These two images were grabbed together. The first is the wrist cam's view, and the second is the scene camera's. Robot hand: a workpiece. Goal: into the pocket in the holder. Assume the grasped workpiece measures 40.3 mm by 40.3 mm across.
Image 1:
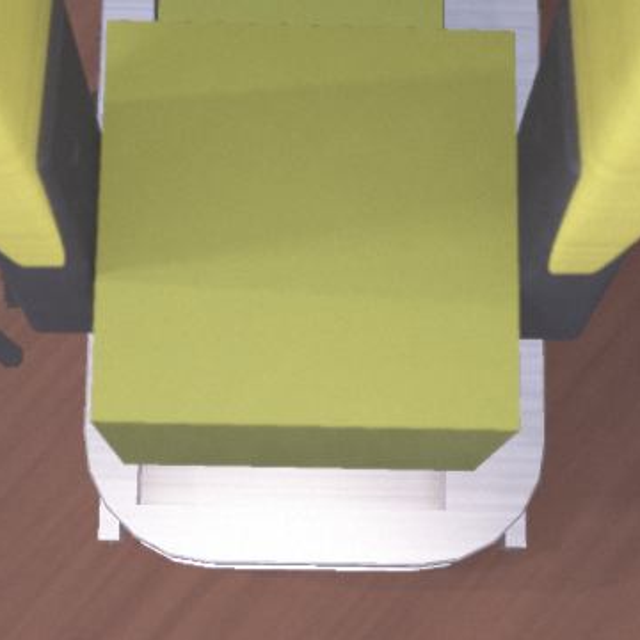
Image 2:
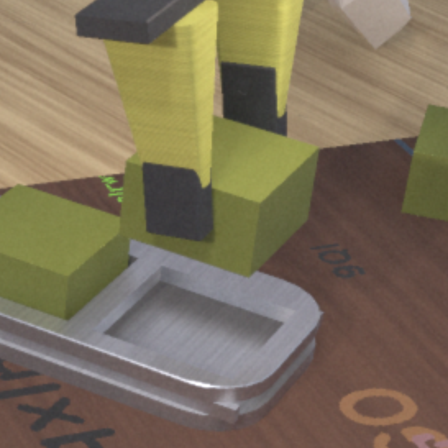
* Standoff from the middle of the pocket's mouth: 31.5 mm
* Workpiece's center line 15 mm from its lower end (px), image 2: (220, 179)
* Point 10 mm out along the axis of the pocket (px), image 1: (295, 336)
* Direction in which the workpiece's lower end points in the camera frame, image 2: [-0.07, 0.78, 0.62]
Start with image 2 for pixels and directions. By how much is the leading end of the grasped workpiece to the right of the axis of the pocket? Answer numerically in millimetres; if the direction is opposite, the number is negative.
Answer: 1.9
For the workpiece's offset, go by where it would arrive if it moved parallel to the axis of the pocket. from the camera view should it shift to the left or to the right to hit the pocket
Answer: to the left
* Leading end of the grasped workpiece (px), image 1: (301, 299)
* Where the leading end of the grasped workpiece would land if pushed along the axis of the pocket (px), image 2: (201, 322)
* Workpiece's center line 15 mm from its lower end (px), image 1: (306, 251)
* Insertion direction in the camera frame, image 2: [-0.07, 0.78, 0.62]
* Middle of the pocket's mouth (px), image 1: (293, 356)
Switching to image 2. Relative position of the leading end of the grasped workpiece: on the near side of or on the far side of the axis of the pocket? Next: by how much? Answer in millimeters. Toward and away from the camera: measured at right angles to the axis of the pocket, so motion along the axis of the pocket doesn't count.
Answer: 0.6 mm to the near side
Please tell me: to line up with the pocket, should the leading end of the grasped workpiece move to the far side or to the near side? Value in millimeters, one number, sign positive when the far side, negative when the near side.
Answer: 0.6
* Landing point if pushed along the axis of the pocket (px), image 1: (294, 369)
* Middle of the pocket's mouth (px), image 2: (195, 320)
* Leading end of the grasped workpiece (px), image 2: (214, 227)
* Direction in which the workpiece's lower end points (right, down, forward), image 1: [-0.02, 0.13, 0.99]
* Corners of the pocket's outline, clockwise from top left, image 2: (91, 329), (161, 265), (295, 310), (232, 379)
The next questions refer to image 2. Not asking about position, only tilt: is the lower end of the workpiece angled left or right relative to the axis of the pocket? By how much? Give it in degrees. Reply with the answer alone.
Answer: 0.2° right
